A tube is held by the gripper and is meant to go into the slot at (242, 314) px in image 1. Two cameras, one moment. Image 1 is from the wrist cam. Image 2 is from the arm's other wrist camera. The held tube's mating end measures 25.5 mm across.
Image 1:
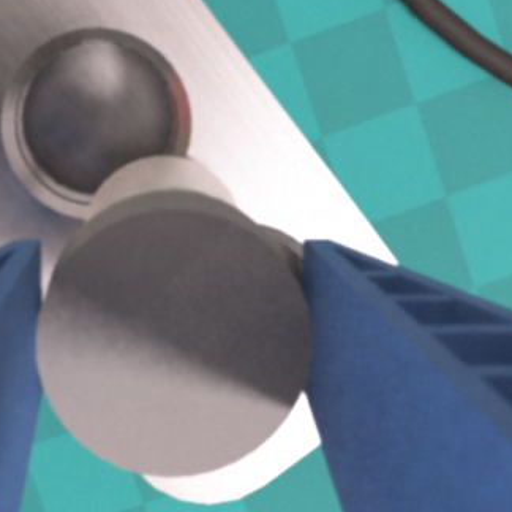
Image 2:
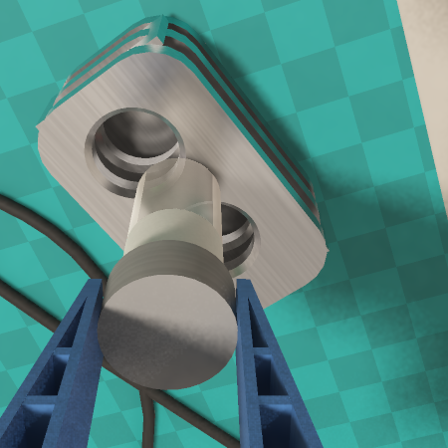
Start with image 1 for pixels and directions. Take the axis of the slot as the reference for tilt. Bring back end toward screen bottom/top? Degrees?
Toward screen top, 3°
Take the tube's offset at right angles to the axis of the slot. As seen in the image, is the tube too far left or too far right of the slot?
Too far left
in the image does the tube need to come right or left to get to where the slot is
right
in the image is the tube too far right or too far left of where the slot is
too far left
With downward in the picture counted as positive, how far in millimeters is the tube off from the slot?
-13.1 mm
